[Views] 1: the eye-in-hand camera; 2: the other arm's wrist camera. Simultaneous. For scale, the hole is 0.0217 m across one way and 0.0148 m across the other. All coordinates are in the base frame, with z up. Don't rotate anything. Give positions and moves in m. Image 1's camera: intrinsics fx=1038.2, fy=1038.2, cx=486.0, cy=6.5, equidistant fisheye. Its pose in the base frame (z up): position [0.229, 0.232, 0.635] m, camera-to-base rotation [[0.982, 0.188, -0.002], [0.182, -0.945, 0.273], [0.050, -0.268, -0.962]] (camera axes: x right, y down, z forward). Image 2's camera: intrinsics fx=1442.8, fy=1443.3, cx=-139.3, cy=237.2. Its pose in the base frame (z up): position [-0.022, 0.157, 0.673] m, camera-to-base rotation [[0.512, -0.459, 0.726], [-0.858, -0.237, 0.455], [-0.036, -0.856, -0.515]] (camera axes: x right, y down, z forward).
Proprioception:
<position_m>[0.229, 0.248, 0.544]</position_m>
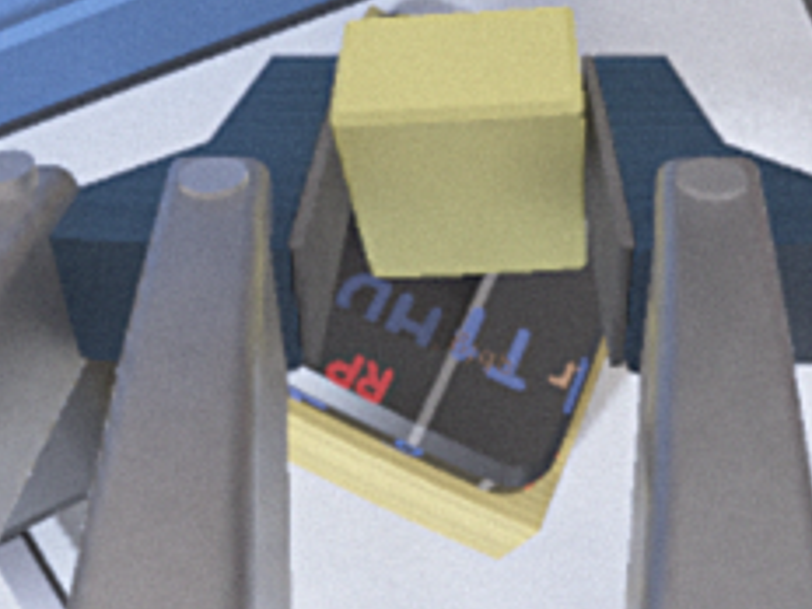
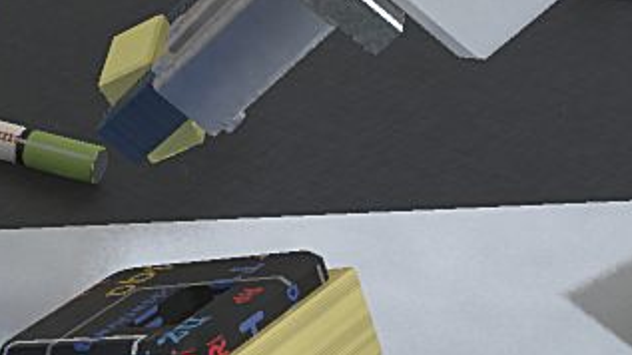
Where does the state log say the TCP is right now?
[0.229, 0.248, 0.544]
